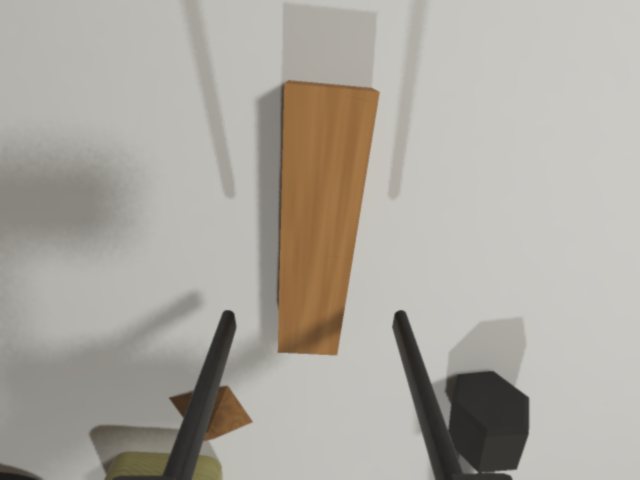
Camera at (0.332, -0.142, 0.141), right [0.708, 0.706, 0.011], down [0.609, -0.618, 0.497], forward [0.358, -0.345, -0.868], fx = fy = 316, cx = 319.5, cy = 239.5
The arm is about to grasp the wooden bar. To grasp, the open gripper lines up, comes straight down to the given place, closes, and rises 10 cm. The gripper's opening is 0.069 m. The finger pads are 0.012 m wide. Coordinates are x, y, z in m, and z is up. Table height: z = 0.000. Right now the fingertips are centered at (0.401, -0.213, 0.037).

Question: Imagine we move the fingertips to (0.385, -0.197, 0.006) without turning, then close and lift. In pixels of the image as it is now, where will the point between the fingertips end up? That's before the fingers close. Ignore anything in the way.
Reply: (316, 239)

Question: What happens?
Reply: It's held firmly, and lifts cleanly.

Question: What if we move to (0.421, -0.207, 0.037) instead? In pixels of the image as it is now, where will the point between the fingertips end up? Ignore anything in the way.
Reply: (355, 334)

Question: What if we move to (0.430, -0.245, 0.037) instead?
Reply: (312, 381)

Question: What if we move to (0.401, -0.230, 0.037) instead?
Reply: (289, 337)

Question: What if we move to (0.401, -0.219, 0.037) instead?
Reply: (306, 324)

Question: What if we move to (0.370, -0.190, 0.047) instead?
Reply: (298, 259)

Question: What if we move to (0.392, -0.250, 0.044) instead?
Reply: (244, 362)
